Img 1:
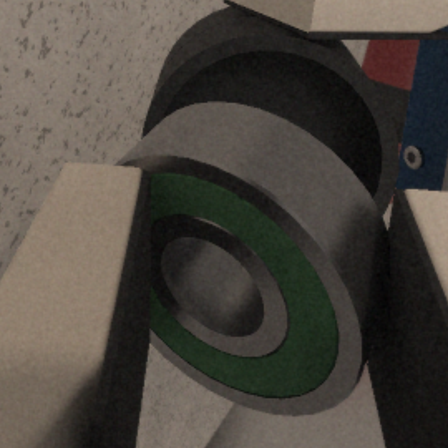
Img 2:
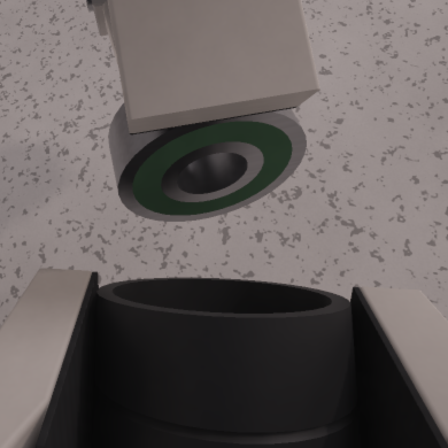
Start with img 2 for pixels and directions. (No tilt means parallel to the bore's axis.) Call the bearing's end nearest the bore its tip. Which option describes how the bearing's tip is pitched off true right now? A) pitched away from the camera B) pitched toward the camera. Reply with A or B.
B
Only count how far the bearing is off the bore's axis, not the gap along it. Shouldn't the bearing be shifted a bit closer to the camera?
Yes
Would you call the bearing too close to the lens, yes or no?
No
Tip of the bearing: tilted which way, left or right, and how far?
16° to the right
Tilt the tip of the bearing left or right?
Left
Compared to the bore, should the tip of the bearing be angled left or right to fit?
Left.
